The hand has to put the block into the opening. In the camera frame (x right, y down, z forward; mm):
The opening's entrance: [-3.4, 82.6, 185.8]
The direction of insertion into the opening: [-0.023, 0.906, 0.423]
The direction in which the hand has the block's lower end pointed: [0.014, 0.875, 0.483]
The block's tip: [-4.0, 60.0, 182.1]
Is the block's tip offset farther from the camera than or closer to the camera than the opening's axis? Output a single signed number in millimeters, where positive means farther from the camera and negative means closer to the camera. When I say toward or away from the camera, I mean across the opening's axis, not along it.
+6.3
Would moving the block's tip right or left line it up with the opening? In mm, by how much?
right, 1.2 mm
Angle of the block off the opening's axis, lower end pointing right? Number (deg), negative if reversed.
+2
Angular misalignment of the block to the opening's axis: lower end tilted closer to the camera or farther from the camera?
farther
